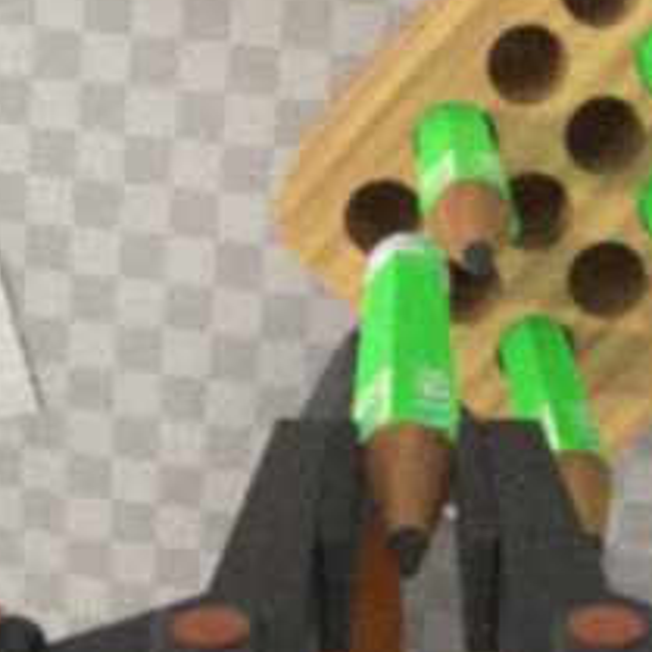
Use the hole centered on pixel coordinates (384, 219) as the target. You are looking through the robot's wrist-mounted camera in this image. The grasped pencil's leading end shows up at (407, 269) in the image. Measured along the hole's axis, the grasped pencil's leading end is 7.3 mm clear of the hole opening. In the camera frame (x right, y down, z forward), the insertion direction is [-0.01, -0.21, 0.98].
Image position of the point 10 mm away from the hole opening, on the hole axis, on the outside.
(383, 236)

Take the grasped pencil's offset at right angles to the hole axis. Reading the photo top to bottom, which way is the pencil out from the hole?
Toward the bottom

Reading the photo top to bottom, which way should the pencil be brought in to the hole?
Toward the top

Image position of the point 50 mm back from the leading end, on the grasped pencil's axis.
(408, 398)

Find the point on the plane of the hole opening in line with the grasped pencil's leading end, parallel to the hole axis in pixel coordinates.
(407, 256)

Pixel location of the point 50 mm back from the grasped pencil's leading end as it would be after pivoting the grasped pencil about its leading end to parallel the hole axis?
(408, 398)

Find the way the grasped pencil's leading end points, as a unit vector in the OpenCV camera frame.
[-0.01, -0.21, 0.98]
